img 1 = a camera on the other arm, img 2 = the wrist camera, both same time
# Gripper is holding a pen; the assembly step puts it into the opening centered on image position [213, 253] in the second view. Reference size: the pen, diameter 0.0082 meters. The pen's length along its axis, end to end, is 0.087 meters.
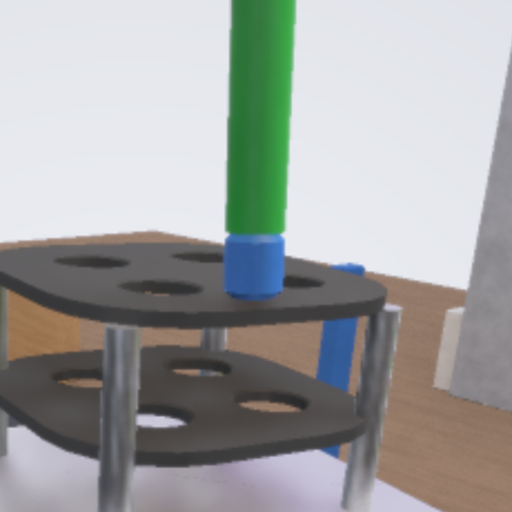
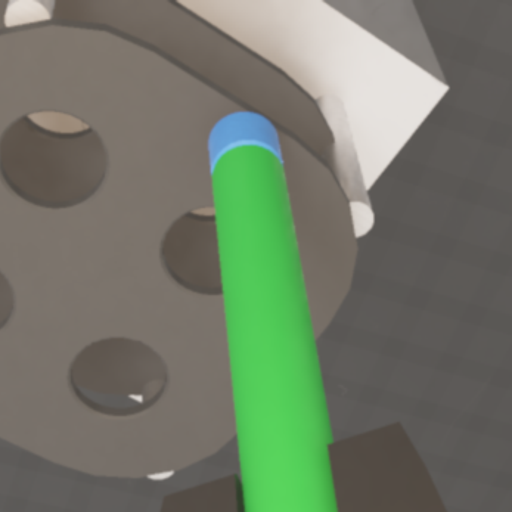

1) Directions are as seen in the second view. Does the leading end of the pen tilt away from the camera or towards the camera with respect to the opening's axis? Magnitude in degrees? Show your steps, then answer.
If it were straight, the pen would be seen about 25° from end-on
It's seen about 28° from end-on
Its rear end leans 28 - 25 = 3° away from the camera, so its leading end points towards the camera
Final answer: Towards, 3 deg
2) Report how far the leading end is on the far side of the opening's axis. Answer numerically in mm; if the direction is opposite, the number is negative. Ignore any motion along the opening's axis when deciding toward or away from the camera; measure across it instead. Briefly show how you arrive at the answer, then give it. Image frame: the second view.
The second view: leading end at (243, 139), opening at (213, 253)
The first view: leading end at (252, 296), opening at (160, 286)
Let g be the gap along the axis, d the offset away from the second view's camera, and s the offset to the right in the second view
s ≈ 4.7 mm
In the second view it looks -13.1 mm out along the axis: 0.49 g + 0.87 d - 0.02 s = -13.1
In the first view it looks -0.6 mm out along the axis: 0.98 g + 0.06 d - 0.17 s = -0.6
Solving: g = 1.2 mm, d = -15.6 mm
Final answer: -15.6
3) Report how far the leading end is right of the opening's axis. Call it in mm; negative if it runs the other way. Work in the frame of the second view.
4.7
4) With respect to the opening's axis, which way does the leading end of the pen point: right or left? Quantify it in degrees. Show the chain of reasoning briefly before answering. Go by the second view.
Leading end at (243, 139)
50 mm back along its center line: (280, 409)
If it were straight, that would be at (270, 384)
The difference has a component of 9.3 px right
At about 11.3 px/mm, that's 9.3 / 11.3 = 0.8 mm
Its rear end leans asin(0.8 / 50) = 1° that way, so its leading end points left
Final answer: Left, 1 deg
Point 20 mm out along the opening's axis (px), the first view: (168, 141)
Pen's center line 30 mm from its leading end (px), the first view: (261, 56)
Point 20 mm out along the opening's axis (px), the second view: (218, 341)
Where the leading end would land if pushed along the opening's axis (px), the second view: (242, 135)
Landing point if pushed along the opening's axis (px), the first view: (251, 304)
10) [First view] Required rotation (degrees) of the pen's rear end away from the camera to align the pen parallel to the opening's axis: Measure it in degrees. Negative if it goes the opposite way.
0
